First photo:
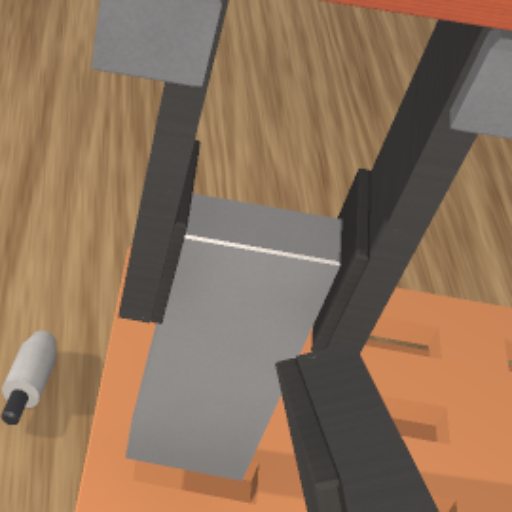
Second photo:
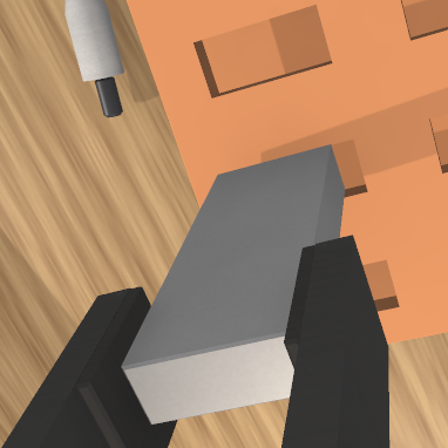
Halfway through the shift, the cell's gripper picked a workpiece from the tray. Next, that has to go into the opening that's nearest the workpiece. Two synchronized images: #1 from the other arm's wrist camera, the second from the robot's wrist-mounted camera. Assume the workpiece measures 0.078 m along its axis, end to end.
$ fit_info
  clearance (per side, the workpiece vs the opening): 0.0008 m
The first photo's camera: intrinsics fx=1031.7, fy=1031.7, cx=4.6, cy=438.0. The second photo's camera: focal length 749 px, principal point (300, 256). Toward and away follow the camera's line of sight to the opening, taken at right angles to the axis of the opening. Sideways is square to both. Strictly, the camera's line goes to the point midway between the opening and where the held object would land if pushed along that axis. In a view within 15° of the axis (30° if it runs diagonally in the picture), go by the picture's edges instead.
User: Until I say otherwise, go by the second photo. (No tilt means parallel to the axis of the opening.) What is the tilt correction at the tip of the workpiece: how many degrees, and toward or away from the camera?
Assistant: 5° away from the camera

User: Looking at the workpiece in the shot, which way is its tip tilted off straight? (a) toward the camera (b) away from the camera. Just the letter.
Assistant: a

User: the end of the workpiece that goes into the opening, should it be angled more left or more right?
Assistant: right

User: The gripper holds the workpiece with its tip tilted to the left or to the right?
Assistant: The tip is tilted to the left.

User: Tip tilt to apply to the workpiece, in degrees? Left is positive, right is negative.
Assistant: -6°

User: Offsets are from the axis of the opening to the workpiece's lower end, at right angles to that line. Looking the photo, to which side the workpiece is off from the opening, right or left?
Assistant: Left

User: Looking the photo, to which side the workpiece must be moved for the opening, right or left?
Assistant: Right

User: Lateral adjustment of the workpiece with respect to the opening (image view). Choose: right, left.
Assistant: Right
